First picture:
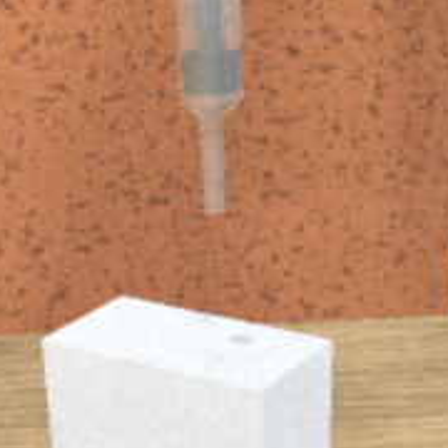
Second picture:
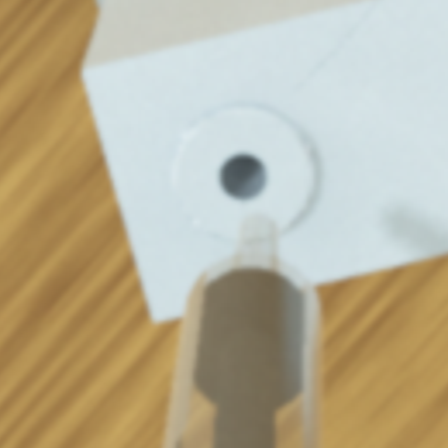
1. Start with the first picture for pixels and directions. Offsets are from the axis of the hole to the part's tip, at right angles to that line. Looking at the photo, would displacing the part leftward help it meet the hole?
No
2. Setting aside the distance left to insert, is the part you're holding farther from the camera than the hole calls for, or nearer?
Nearer
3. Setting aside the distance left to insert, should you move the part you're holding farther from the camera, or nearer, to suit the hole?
Farther
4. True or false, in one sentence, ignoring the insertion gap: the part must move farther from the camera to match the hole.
True, it must move farther from the camera.
